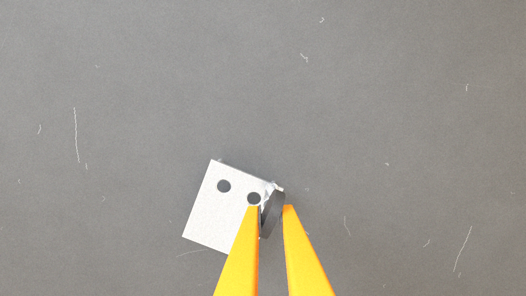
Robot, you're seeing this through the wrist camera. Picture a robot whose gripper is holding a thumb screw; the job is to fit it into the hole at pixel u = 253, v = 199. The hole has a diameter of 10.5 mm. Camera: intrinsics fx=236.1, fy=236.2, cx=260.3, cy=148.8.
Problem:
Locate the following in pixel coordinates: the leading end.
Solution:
(271, 188)
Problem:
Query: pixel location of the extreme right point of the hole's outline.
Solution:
(260, 200)
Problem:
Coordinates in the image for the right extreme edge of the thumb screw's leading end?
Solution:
(278, 189)
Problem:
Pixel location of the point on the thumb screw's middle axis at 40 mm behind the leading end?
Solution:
(269, 219)
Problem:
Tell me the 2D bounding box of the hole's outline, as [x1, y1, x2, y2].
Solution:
[246, 192, 260, 205]
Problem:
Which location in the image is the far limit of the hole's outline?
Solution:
(253, 205)
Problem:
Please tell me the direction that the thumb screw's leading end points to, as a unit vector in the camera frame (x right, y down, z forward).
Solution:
[0.07, -0.28, 0.96]
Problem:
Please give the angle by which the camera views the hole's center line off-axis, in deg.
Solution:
27 degrees
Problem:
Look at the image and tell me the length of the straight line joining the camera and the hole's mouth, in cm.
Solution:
17.8 cm
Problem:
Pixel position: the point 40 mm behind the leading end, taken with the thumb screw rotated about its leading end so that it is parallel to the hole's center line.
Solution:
(271, 218)
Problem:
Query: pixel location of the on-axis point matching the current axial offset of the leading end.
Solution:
(253, 199)
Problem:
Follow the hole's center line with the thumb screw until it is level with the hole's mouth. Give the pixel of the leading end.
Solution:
(271, 188)
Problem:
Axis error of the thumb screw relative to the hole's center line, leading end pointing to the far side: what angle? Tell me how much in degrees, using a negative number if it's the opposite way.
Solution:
-2
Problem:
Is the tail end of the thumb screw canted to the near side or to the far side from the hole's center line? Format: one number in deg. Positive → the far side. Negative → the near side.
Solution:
+2
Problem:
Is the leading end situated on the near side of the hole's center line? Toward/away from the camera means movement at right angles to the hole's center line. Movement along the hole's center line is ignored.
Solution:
yes
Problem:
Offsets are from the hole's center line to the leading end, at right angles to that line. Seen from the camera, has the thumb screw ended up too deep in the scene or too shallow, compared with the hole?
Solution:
Too shallow
